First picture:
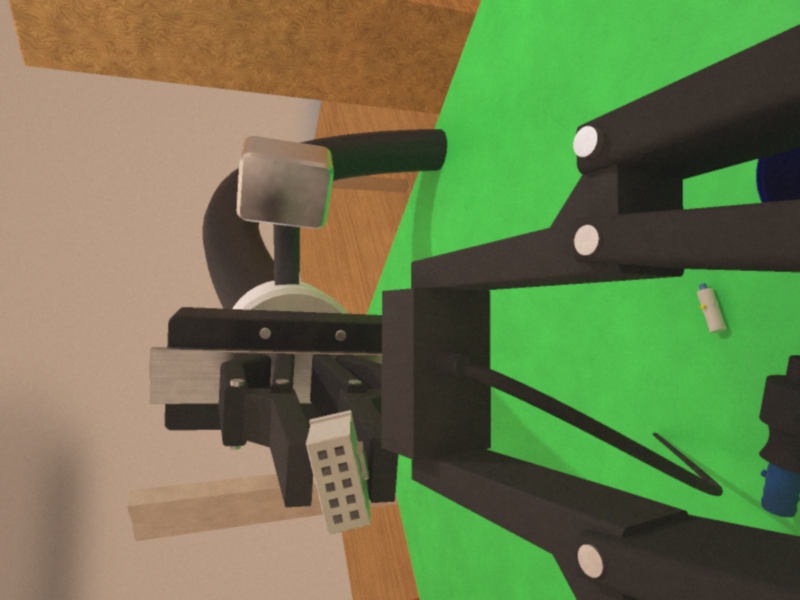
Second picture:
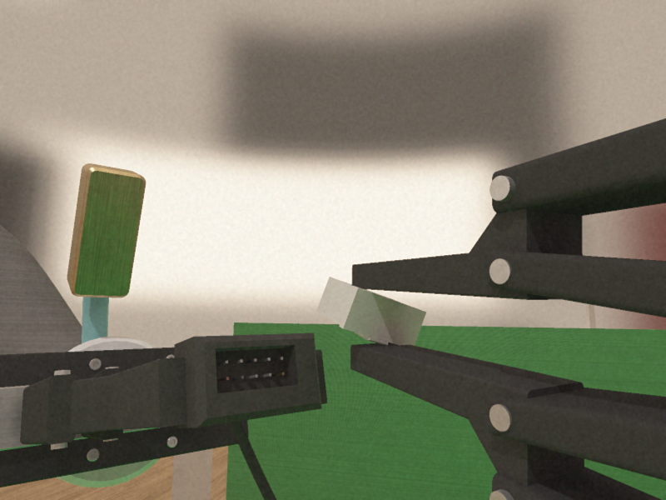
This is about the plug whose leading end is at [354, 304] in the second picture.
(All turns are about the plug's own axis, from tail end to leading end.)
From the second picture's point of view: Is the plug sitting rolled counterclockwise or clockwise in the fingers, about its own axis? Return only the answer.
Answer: clockwise
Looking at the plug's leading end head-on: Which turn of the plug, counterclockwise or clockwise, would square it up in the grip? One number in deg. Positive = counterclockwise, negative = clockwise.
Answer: -16
